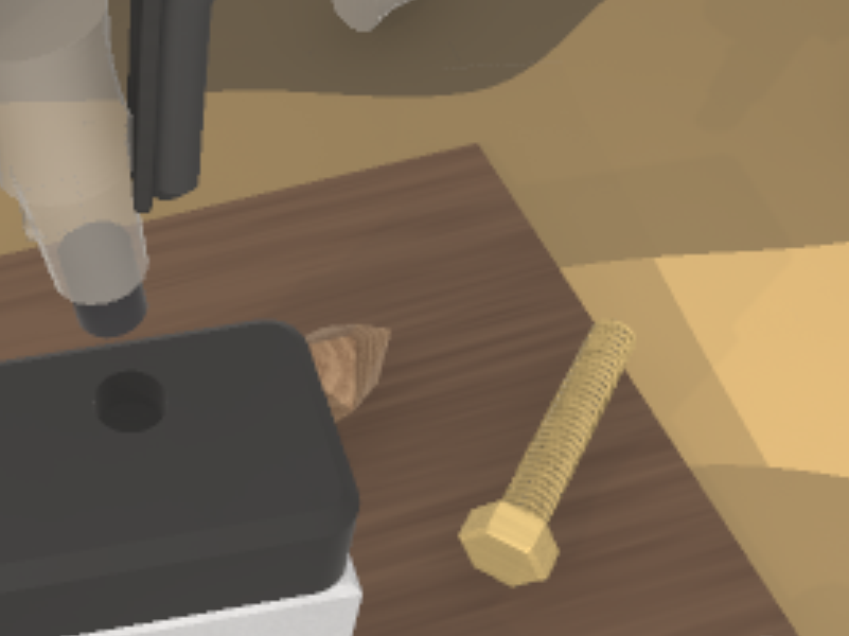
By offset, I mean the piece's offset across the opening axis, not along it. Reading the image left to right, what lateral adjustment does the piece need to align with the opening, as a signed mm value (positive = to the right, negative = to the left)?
+1 mm

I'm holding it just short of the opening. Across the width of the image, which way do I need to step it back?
To the right.

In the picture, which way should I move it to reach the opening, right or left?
right

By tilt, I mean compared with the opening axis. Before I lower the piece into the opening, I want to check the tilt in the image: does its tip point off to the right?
Yes

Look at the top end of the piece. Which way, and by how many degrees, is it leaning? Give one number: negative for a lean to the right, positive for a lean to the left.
+10°

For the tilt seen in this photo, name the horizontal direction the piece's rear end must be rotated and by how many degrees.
Right, 10°

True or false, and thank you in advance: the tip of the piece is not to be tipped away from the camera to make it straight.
False
